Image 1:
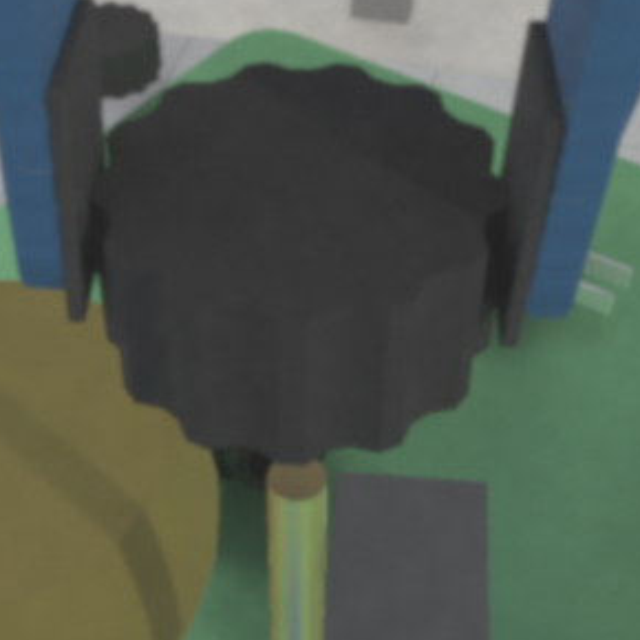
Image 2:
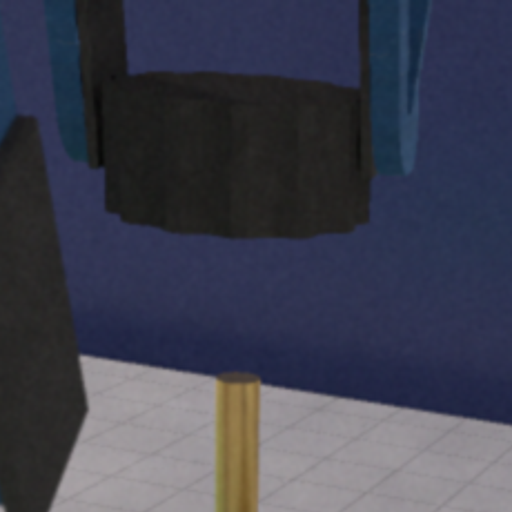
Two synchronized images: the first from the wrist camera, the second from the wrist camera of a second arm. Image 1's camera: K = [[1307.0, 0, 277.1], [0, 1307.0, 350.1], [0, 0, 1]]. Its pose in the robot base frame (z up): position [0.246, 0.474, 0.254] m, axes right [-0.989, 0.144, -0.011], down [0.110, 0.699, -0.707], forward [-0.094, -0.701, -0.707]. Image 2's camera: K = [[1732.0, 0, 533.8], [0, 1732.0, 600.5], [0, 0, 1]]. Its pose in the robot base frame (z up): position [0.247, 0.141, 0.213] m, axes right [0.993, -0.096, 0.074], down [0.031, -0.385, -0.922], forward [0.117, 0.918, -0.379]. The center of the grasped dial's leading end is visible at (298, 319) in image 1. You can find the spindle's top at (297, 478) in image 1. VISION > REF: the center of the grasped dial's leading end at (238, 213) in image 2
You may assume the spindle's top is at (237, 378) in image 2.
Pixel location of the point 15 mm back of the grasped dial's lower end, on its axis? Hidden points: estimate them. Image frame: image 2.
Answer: (239, 101)
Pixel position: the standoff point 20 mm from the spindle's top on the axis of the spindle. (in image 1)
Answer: (297, 345)
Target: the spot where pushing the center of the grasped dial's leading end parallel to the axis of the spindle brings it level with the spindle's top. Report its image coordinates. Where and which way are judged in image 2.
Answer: (237, 378)
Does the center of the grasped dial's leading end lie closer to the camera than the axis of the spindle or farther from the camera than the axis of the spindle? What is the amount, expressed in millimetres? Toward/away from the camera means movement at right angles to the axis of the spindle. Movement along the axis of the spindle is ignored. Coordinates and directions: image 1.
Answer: 0.0 mm
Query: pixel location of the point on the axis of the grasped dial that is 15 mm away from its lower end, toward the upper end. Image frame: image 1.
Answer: (298, 193)
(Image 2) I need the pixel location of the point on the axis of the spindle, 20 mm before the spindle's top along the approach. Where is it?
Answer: (239, 238)
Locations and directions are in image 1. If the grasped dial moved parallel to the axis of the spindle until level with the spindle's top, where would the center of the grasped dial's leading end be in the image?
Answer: (298, 478)
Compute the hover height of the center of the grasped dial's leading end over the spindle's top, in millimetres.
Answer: 23.4 mm
